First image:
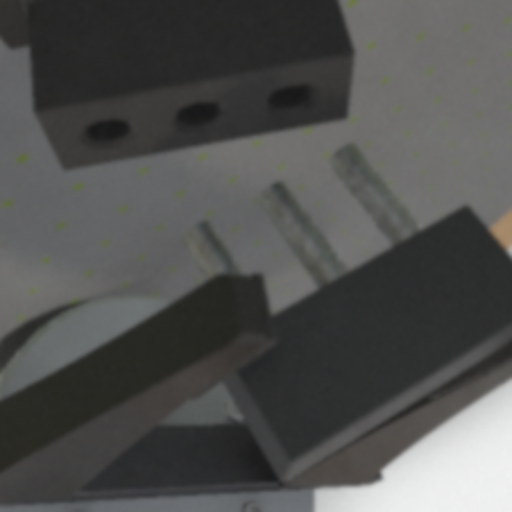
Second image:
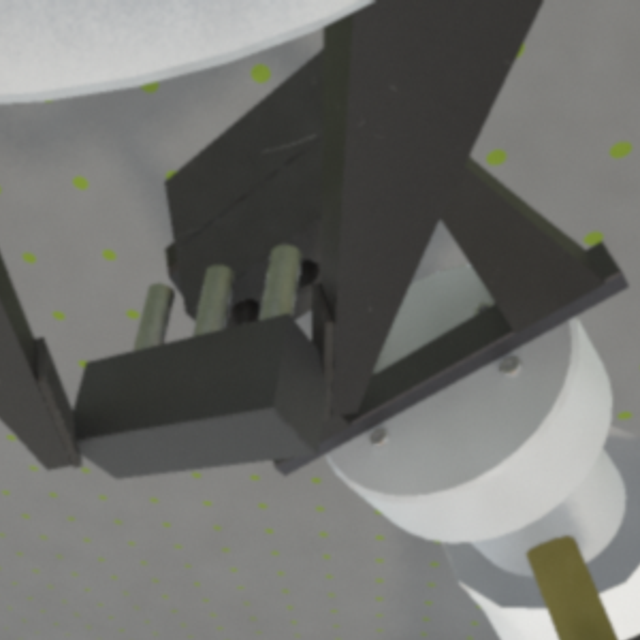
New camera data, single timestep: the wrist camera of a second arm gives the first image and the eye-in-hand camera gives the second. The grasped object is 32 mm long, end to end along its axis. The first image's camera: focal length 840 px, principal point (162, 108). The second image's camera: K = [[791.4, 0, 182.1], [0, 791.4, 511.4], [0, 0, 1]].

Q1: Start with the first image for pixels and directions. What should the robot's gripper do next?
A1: Swing the grasped object's tail end 21° left, pivoting on its leading end. Twist it 6° counterclockwise, as seen from its tail end. Shift the grasped object 7 mm left and 15 mm closer to the camera. Then guide it straight in.

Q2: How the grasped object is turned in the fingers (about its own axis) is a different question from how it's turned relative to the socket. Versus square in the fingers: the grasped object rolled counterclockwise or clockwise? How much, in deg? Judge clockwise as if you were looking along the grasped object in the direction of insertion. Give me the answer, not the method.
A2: Counterclockwise, 29°
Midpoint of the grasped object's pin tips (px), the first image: (271, 191)
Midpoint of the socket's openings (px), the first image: (199, 117)
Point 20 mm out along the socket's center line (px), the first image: (226, 262)
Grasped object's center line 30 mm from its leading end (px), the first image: (406, 381)
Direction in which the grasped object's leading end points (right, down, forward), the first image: [-0.48, -0.72, 0.50]
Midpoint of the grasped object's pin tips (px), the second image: (220, 274)
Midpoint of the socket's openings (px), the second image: (302, 276)
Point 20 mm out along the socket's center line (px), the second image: (327, 358)
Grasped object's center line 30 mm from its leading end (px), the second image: (186, 438)
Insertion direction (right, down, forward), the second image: [-0.11, -0.82, 0.57]
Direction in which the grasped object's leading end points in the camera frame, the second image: [0.19, -0.91, 0.36]
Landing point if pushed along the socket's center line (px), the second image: (216, 253)
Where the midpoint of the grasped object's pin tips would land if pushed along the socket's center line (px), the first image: (263, 158)

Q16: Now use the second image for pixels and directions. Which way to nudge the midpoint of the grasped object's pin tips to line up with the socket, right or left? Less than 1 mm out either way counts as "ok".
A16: Right

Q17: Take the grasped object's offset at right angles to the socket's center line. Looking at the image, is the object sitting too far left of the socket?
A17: Yes
